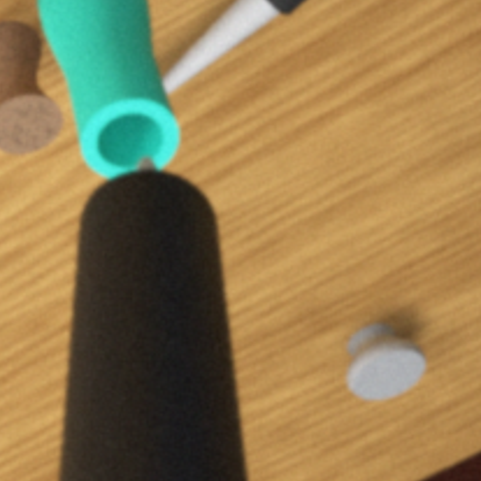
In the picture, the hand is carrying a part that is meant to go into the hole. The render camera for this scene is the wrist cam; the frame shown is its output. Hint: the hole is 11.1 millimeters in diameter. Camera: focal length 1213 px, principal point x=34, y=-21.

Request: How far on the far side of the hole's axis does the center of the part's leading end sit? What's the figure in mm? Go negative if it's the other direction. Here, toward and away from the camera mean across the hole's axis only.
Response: -4.7

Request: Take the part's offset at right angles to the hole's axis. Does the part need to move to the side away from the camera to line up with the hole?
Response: Yes

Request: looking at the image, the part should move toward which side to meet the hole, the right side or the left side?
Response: the left side

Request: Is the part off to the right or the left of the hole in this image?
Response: The right

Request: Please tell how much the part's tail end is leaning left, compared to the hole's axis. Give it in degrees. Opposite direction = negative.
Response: 7

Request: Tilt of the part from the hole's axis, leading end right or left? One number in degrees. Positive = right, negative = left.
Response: 7

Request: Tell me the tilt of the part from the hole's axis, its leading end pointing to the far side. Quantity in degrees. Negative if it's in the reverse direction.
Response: 11

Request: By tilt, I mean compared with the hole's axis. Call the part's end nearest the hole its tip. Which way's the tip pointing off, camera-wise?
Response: Away from the camera.
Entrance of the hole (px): x=130, y=140
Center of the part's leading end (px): x=146, y=162
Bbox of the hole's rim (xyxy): [96, 112, 163, 168]
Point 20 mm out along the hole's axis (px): x=152, y=222
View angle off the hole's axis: 38°
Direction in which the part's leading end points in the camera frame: [0.08, -0.35, 0.93]

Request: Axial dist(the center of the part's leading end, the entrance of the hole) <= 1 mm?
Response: No
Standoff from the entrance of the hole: 12.2 mm
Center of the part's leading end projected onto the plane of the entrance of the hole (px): x=133, y=115
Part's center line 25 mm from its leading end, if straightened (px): x=179, y=278
